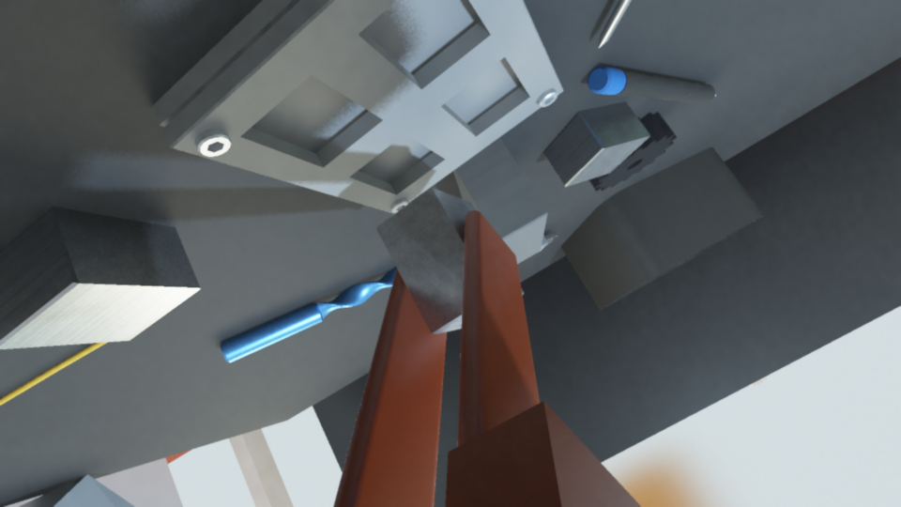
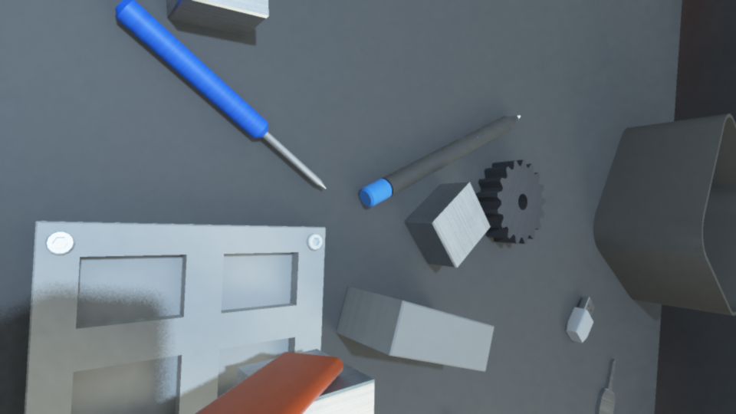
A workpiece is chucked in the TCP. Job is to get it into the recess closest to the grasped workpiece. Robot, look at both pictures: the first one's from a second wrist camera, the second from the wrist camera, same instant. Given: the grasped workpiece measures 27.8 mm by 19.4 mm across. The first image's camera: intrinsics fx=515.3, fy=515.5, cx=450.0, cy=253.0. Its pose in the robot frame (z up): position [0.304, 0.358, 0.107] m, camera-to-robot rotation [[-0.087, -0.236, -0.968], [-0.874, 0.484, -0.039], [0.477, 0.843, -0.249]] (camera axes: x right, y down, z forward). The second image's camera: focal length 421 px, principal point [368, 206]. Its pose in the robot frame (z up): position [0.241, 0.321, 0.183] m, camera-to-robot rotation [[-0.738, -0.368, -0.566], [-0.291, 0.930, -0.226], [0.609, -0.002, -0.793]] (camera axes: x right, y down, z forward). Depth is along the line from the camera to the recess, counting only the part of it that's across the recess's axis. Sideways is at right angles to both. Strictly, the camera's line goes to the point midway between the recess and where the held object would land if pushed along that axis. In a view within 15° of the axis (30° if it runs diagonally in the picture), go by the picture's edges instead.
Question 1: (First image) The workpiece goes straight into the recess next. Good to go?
Not yet. Twist the workpiece 2° clockwise, as seen from its back end. Then slide it straight in.
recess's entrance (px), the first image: [400, 167]
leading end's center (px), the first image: [425, 212]
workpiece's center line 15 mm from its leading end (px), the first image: [450, 256]
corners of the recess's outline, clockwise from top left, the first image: [348, 177], [405, 133], [445, 159], [396, 195]
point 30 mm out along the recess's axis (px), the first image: [448, 252]
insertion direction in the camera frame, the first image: [-0.48, -0.84, 0.25]
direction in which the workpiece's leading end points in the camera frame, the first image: [-0.47, -0.85, 0.25]
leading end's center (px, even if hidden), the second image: [278, 386]
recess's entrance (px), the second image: [258, 371]
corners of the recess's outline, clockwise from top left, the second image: [219, 348], [295, 337], [293, 390], [216, 409]
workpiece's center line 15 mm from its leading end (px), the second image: [300, 403]
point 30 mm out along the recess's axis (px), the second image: [298, 401]
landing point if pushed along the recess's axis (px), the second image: [258, 371]
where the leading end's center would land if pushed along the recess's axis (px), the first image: [400, 167]
